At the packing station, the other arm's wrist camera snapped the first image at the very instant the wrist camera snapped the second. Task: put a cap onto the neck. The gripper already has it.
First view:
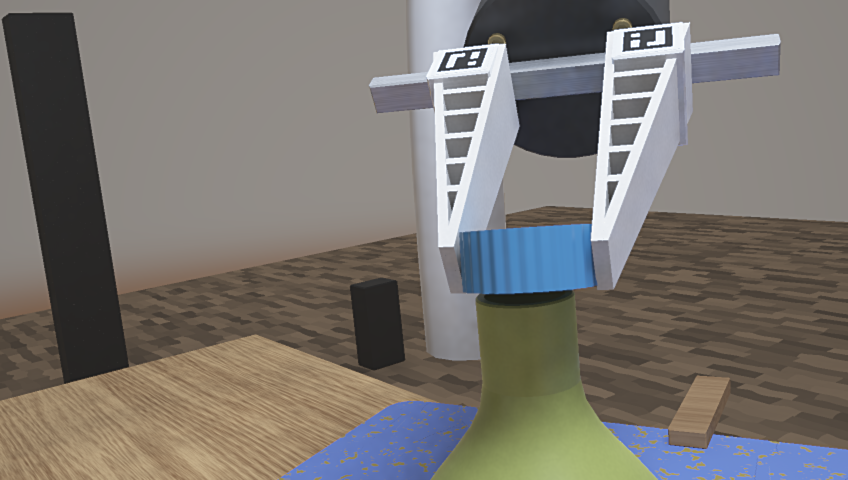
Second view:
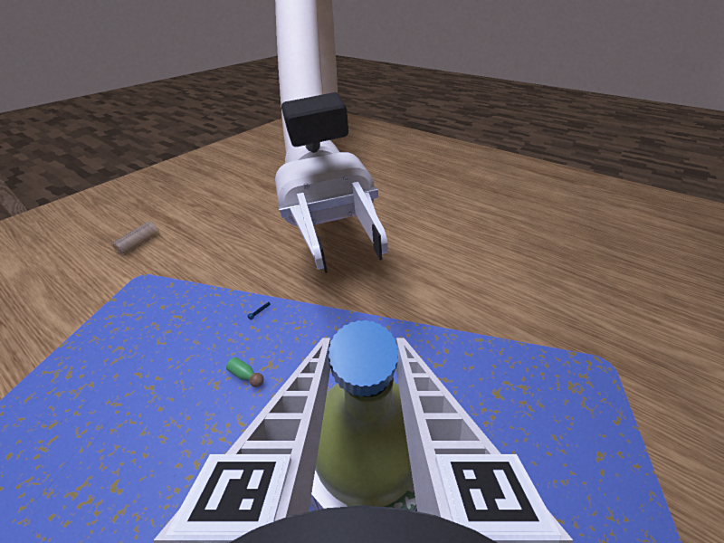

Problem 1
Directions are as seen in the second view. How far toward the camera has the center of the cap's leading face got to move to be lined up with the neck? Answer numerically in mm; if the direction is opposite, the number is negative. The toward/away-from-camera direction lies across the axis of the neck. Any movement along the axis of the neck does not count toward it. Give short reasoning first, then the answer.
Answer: The second view: lower end at (363, 363), neck at (368, 377)
The first view: lower end at (529, 288), neck at (524, 293)
Let g be the gap along the axis, d the offset away from the second view's camera, and s the offset to the right in the second view
s ≈ -2.3 mm
In the second view it looks 5.6 mm out along the axis: 0.48 g + 0.88 d + 0.01 s = 5.6
In the first view it looks 1.1 mm out along the axis: 0.97 g - 0.23 d + 0.05 s = 1.1
Solving: g = 2.5 mm, d = 5.1 mm
=> 5.1
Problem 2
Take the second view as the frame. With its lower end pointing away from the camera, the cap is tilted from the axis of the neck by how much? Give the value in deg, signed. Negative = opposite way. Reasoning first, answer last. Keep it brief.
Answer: Lower end at (363, 363)
10 mm back along its center line: (363, 353)
If it were straight, that would be at (363, 349)
The difference has a component of 3.6 px toward the camera
At about 2.18 px/mm, that's 3.6 / 2.18 = 1.7 mm
Its rear end leans asin(1.7 / 10) = 10° that way, so its lower end points away from the camera
=> 10
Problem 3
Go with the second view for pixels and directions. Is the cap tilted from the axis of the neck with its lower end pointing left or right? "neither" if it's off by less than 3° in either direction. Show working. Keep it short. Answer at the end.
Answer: Lower end at (363, 363)
10 mm back along its center line: (363, 353)
If it were straight, that would be at (363, 349)
The difference has a component of 0.5 px right
At about 2.52 px/mm, that's 0.5 / 2.52 = 0.2 mm
Its rear end leans asin(0.2 / 10) = 1° that way, so its lower end points left
=> neither
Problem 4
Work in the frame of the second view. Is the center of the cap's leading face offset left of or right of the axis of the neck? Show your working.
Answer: Lower end at (363, 363), neck at (368, 377)
Gap along the axis ≈ 2.4 mm
Pushed straight on, it lands at (363, 366)
Its miss has a component of 5.4 px left
Scale that way ≈ 2.39 px/mm
Offset = 5.4 / 2.39 = 2.3 mm
=> left
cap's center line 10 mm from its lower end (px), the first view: (526, 238)
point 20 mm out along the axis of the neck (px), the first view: (517, 199)
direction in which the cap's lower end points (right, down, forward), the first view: [0.06, 1.00, 0.00]
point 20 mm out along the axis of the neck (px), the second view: (368, 349)
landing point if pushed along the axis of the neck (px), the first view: (530, 299)
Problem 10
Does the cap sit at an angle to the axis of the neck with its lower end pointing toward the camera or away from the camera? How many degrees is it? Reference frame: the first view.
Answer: 10° toward
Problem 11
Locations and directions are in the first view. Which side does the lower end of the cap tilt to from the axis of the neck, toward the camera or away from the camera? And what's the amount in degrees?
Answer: 10° toward
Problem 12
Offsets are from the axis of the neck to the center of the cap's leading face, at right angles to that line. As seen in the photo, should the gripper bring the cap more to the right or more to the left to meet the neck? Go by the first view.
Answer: It should bring it more to the left.
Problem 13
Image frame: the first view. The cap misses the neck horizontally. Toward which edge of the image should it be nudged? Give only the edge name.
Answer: left
